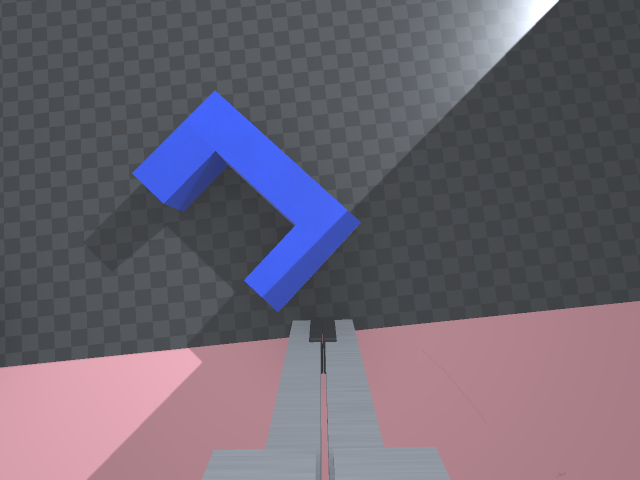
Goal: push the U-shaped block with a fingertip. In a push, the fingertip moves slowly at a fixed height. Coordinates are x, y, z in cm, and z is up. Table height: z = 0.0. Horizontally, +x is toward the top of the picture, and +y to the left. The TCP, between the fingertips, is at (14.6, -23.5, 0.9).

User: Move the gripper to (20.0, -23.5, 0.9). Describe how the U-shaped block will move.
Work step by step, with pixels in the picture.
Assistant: The push goes from (322, 332) to (322, 221).
In the picture, it goes mostly up.
The center of mass is at (258, 194).
The push's line passes right of the center of mass.
Pushing up, right of the center of mass, turns it counterclockwise.
Answer: It slides, and turns counterclockwise by about 15° (seen from above).

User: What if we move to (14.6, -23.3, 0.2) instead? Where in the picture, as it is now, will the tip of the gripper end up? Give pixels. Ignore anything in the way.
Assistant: (317, 329)
